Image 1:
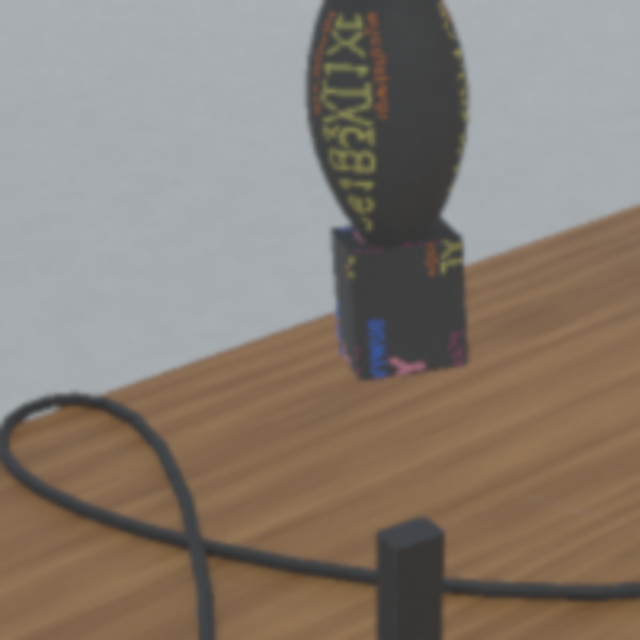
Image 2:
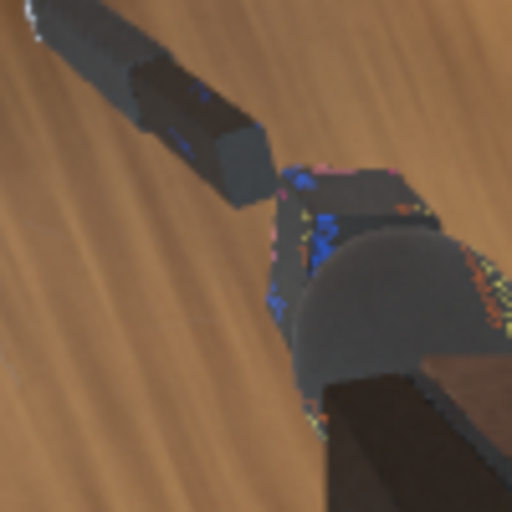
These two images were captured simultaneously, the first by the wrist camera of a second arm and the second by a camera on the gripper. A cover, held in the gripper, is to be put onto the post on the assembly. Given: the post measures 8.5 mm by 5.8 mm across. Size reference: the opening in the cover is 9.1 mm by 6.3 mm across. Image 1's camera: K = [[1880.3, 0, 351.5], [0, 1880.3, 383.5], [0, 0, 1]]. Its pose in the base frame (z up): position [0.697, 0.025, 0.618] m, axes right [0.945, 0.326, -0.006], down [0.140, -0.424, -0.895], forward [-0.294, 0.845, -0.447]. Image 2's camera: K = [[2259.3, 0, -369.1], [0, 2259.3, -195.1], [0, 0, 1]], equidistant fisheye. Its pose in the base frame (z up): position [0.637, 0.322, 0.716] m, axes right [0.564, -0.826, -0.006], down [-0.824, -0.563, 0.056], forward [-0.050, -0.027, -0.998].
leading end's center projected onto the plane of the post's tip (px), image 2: (258,180)
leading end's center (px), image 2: (332,241)
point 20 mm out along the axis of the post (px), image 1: (411,403)
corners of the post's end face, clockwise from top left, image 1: (372,531), (423,514), (447,532), (395,550)
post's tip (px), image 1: (410,532)
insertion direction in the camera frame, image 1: [0.01, 0.89, 0.45]
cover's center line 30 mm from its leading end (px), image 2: (401,340)
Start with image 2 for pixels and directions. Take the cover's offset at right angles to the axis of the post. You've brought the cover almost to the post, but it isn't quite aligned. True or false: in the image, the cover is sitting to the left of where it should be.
False
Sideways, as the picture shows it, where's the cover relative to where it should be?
Too far right
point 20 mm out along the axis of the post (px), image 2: (300,209)
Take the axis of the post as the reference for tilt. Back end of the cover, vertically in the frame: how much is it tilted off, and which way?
2°, down
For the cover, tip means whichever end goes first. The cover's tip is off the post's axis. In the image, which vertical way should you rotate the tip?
Down
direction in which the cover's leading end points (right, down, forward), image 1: [0.07, 0.93, 0.37]
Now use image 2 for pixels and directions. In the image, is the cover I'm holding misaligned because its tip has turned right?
Yes
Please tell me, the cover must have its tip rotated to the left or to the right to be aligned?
To the left.
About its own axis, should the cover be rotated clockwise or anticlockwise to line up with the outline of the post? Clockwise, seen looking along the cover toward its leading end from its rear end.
anticlockwise
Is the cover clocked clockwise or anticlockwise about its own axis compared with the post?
clockwise
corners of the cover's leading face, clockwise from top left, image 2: (278,165), (400,168), (384,314), (265,313)
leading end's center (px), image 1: (403,359)
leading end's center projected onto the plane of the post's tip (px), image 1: (402,538)
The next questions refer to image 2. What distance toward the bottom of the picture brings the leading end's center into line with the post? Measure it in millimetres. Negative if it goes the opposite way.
-1.5
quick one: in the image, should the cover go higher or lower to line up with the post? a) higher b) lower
a
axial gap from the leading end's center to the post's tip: 27.4 mm
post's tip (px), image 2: (248,166)
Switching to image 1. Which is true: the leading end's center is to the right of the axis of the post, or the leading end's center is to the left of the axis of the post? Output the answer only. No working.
left
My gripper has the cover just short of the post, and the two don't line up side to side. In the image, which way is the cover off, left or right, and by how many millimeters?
Left, 1.1 mm
